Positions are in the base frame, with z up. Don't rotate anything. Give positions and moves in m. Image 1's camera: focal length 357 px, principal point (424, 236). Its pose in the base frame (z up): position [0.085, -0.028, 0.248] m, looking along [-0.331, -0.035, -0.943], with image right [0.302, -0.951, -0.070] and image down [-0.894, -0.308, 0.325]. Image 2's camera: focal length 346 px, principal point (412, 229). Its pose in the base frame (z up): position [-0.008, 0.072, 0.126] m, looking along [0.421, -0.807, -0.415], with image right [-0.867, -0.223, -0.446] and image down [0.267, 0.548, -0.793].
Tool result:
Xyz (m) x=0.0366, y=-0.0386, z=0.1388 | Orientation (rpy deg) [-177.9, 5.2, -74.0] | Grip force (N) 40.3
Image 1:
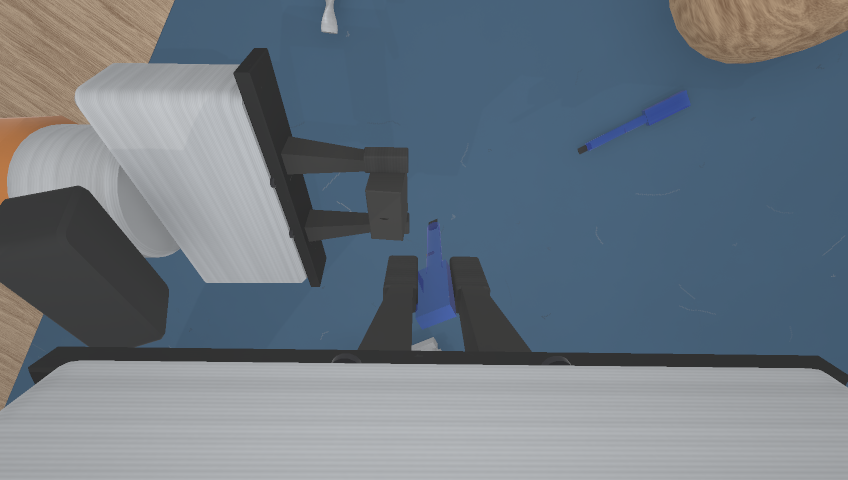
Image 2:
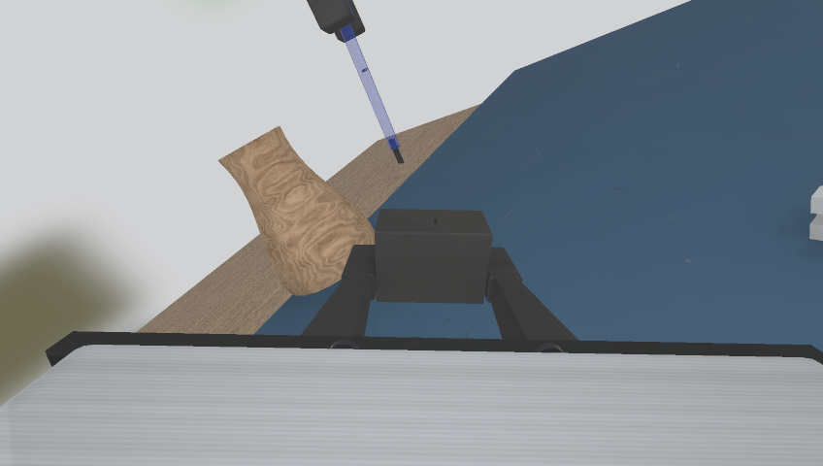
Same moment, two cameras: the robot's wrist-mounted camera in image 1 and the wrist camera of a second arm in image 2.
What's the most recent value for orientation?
[-177.9, 5.2, -74.0]
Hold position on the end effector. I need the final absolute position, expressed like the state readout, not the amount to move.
x=0.0366, y=-0.0386, z=0.1388
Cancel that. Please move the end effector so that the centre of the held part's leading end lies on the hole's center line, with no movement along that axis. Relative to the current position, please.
x=-0.0155, y=0.0210, z=-0.0047
